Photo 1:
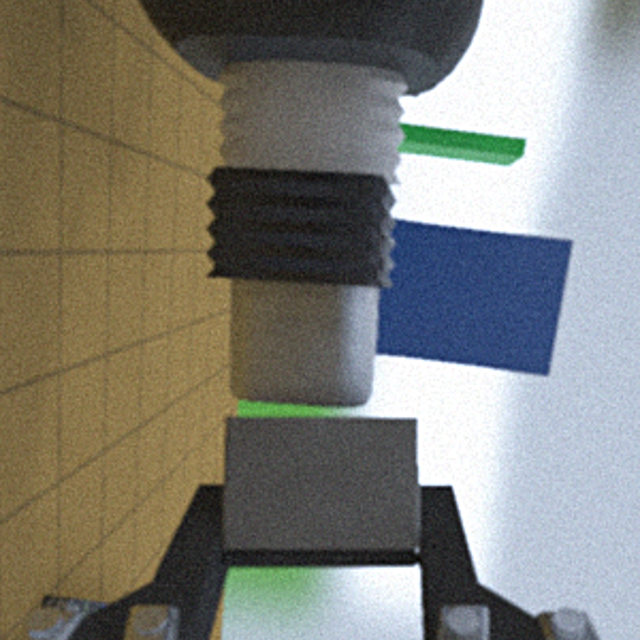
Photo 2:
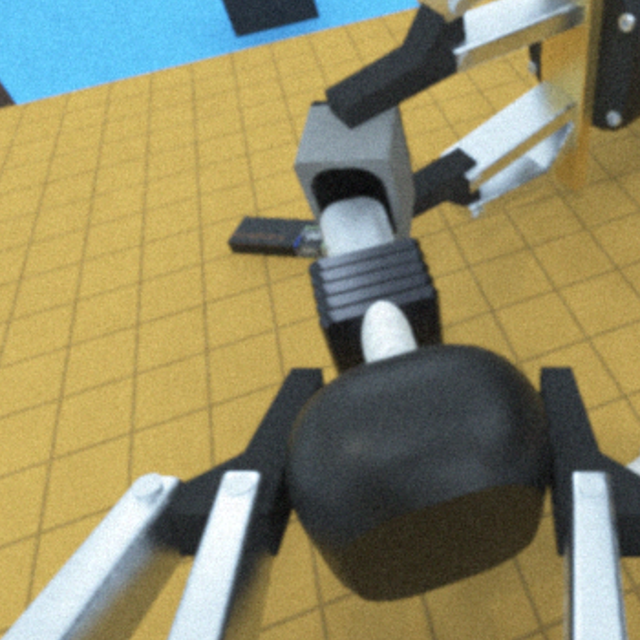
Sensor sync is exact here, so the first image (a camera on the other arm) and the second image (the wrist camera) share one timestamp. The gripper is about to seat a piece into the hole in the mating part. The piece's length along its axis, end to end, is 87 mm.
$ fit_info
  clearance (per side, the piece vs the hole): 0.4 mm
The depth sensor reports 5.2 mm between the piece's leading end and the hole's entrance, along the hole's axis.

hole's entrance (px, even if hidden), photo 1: (327, 424)
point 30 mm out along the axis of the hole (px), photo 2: (339, 299)
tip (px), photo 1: (302, 397)
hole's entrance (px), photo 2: (355, 209)
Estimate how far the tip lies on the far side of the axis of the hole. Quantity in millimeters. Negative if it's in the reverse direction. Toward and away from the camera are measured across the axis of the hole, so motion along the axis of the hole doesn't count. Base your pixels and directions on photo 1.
0.6
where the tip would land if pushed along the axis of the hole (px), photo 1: (302, 424)
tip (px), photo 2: (356, 235)
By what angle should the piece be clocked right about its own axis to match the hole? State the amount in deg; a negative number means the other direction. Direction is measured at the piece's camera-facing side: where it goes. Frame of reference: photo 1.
4
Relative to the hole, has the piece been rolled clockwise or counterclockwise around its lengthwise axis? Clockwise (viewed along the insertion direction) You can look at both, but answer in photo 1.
clockwise
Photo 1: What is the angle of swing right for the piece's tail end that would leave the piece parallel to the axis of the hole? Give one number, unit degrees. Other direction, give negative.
-1
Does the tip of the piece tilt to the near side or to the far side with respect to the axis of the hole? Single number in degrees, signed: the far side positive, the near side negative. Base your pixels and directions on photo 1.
19
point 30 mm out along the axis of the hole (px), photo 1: (328, 271)
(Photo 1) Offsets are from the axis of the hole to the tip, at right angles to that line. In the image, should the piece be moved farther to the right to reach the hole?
Yes
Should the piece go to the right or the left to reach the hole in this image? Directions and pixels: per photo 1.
The right
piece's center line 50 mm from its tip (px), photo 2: (400, 384)
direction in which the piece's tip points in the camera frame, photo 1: [-0.06, 0.97, 0.22]
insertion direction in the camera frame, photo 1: [0.00, 0.99, -0.12]
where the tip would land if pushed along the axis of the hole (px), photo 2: (359, 221)
